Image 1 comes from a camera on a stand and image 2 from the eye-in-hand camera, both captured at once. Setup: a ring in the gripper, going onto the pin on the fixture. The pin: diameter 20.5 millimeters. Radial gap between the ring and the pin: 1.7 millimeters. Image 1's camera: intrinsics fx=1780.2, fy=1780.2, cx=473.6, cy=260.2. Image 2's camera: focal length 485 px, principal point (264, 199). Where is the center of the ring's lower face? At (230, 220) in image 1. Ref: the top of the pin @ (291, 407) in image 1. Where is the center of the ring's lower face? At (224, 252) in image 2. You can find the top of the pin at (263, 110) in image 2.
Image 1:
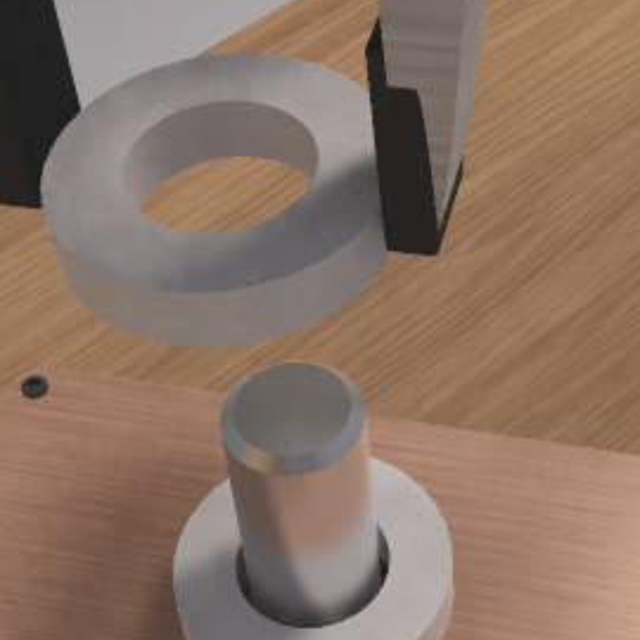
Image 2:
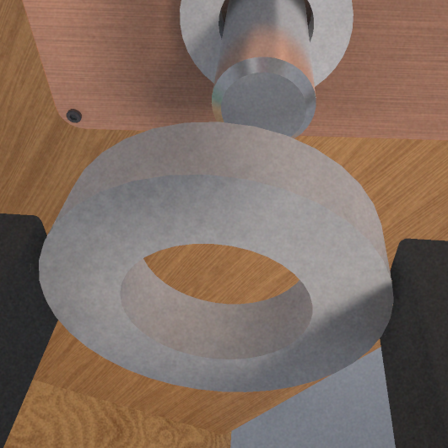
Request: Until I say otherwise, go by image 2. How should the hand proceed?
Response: Shift the ring 5 mm right. Then push it straight on.

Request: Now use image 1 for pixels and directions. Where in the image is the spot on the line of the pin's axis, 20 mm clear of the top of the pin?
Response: (278, 312)

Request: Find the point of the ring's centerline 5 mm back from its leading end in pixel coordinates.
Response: (225, 191)

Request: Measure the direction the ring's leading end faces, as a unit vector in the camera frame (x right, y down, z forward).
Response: [0.04, 0.71, 0.71]

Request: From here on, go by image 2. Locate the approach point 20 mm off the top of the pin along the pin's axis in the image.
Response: (261, 178)

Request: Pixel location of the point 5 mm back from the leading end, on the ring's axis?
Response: (220, 281)

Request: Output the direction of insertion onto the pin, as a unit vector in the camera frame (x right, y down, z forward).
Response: [0.02, -0.69, 0.72]

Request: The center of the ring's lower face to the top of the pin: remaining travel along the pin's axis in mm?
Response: 36 mm

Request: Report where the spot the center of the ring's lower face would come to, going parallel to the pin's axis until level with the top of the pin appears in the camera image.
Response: (239, 109)

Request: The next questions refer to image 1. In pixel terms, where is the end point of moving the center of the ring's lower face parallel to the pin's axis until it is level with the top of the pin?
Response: (259, 401)
